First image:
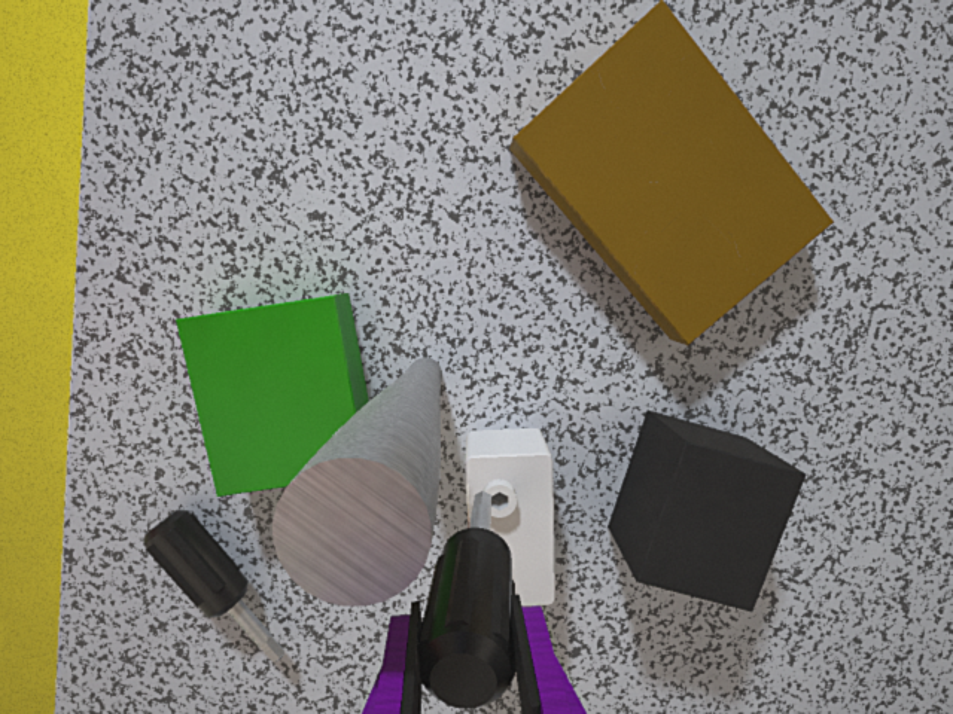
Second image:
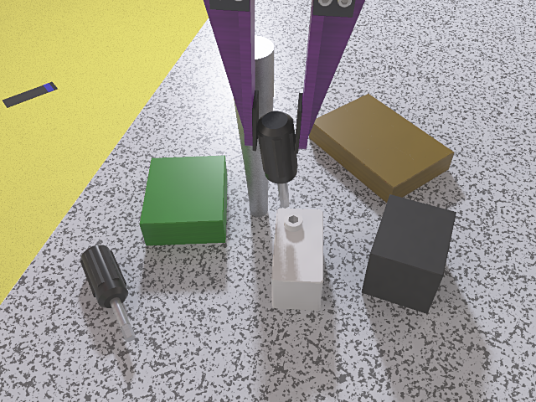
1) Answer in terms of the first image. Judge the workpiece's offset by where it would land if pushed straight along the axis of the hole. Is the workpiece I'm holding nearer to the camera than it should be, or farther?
It's nearer than it should be.
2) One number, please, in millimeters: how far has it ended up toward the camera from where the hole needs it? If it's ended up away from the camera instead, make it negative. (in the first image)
+5.3 mm
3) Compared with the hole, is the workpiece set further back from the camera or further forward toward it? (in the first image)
Further forward
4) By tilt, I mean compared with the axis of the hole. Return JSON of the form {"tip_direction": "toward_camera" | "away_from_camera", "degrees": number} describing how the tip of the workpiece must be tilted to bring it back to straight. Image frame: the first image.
{"tip_direction": "away_from_camera", "degrees": 5}
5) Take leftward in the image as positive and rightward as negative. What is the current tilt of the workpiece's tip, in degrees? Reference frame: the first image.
-5°
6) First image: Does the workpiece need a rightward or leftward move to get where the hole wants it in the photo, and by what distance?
Rightward, 5.8 mm
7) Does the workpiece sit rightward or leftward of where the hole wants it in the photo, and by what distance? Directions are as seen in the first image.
Leftward, 5.8 mm
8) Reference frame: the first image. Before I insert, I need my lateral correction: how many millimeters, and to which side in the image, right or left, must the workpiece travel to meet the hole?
5.8 mm, right
